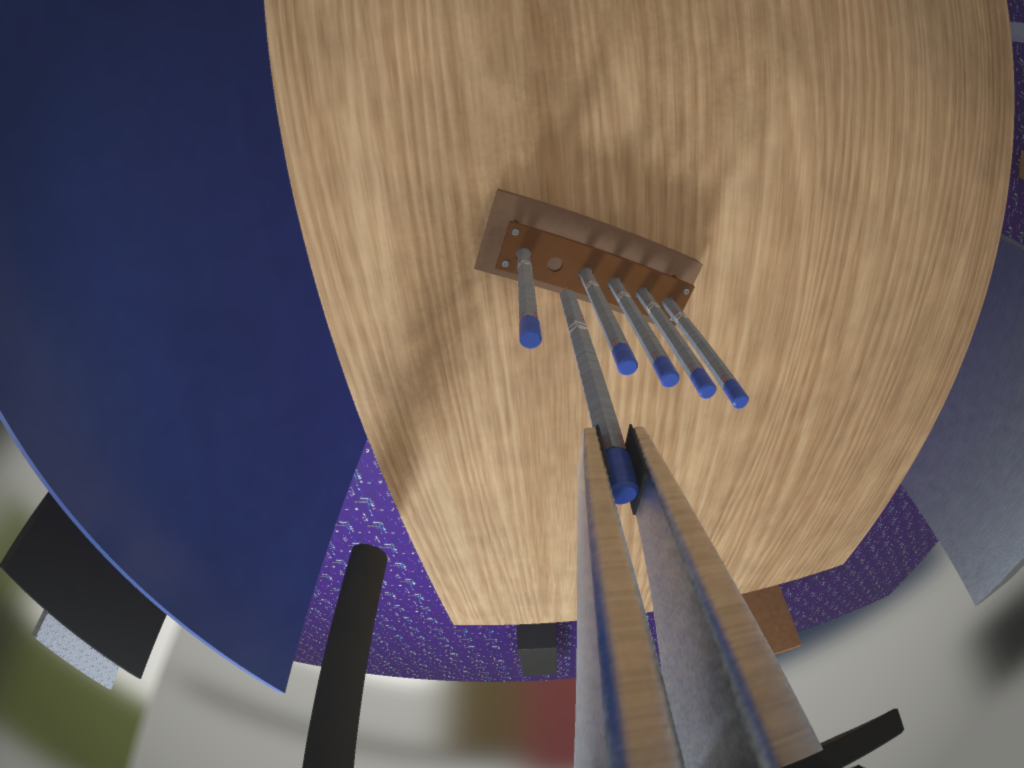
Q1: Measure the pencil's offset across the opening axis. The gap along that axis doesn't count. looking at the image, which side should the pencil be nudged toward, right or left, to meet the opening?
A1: left

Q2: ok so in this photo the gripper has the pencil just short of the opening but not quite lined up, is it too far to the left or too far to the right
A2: too far to the right

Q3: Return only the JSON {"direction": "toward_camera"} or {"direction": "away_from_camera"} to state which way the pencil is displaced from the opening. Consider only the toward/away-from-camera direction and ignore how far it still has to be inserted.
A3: {"direction": "toward_camera"}

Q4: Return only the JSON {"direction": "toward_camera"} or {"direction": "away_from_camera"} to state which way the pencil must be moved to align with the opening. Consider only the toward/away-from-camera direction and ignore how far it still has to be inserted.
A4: {"direction": "away_from_camera"}
